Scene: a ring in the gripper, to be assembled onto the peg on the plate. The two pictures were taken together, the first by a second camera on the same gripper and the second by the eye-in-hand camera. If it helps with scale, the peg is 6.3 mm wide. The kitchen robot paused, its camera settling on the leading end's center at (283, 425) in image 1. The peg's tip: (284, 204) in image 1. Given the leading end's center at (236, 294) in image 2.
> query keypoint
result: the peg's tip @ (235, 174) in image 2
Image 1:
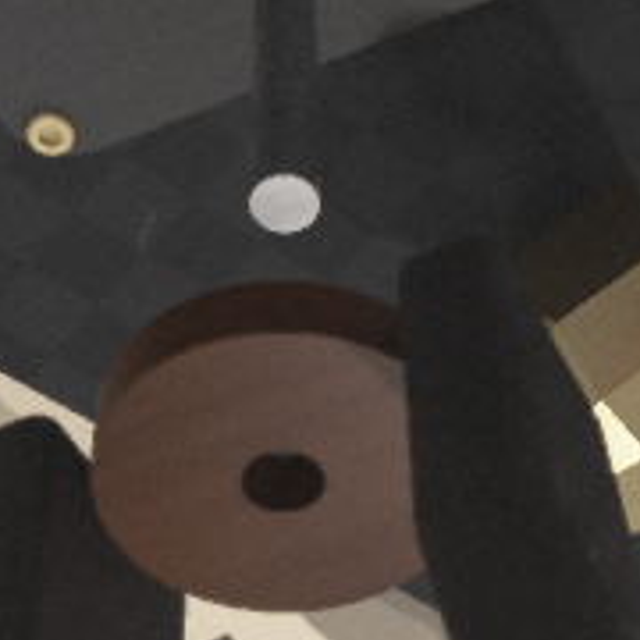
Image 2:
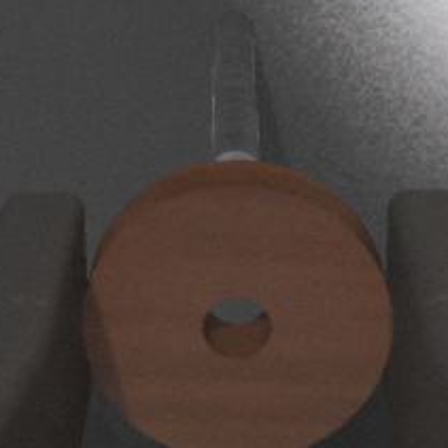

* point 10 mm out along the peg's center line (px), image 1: (283, 273)
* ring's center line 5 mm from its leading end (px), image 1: (283, 468)
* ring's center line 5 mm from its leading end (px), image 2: (236, 320)
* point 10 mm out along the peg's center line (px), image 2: (235, 209)
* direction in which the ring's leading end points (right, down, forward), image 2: [0.02, -0.27, 0.96]
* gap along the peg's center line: 29 mm
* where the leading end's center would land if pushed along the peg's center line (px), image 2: (235, 173)
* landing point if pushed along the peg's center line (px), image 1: (285, 205)
